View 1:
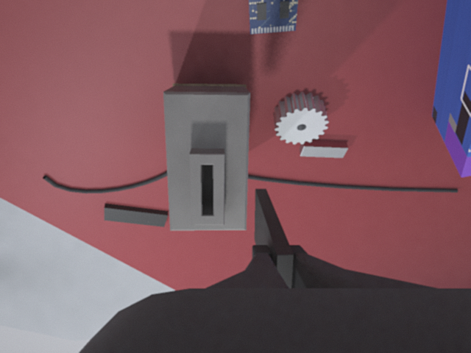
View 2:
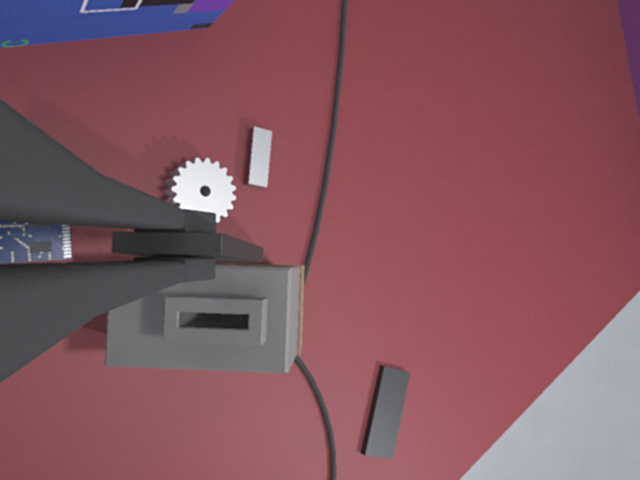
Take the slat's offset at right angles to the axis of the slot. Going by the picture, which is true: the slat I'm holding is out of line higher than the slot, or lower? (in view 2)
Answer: higher
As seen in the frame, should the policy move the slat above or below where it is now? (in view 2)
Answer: Below
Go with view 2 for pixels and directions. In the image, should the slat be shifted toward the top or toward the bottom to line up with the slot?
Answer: Toward the bottom
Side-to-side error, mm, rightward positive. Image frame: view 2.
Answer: 10 mm
